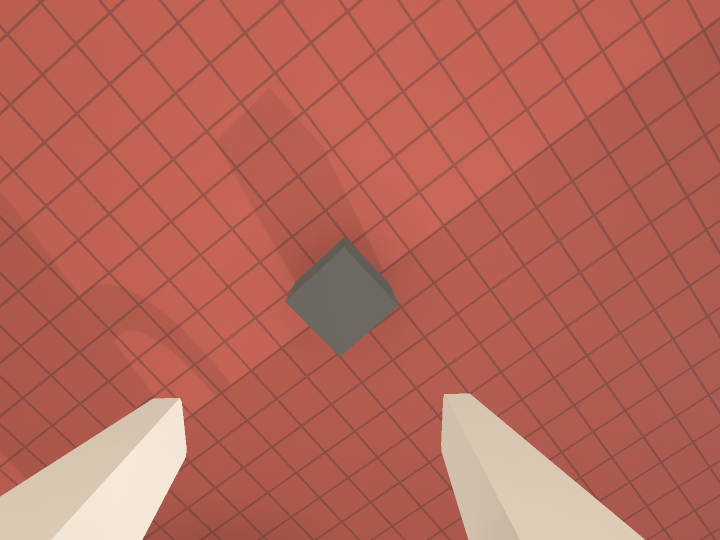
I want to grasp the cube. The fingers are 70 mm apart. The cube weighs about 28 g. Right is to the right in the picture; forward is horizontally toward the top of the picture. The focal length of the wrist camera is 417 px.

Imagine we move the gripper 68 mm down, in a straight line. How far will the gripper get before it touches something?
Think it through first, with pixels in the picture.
Path of the gripper's tip: (314, 423) to (327, 333)
Height above the table: 86 mm to 18 mm
Nothing is in the way.
Answer: All the way
